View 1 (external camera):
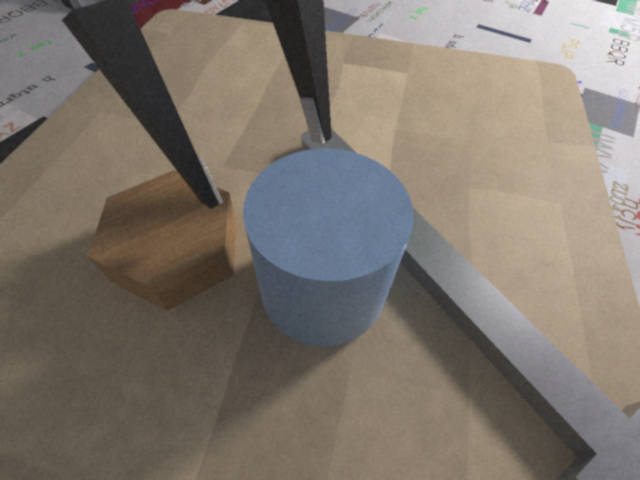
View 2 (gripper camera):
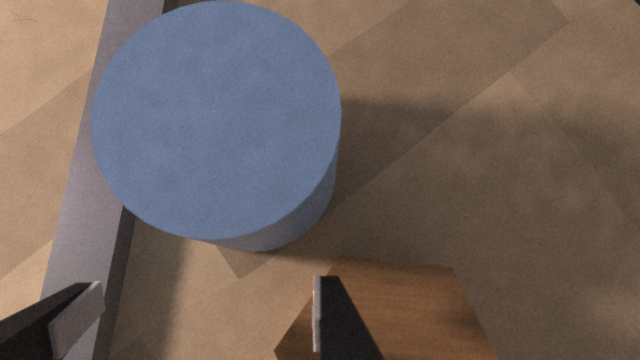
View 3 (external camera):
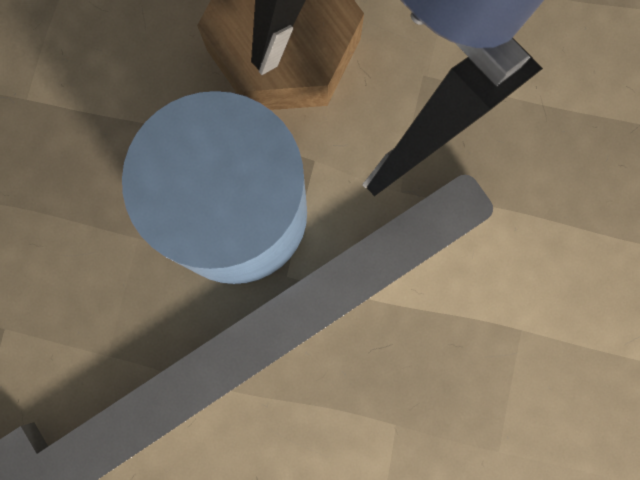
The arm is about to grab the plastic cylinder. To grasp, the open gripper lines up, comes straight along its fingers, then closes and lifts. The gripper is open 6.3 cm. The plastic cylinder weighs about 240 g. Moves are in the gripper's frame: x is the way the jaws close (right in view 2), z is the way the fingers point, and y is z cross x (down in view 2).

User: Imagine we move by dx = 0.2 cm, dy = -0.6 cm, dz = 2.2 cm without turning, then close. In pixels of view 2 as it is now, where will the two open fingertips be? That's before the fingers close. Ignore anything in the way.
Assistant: [138, 248] and [320, 243]

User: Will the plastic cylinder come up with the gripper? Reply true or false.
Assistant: false
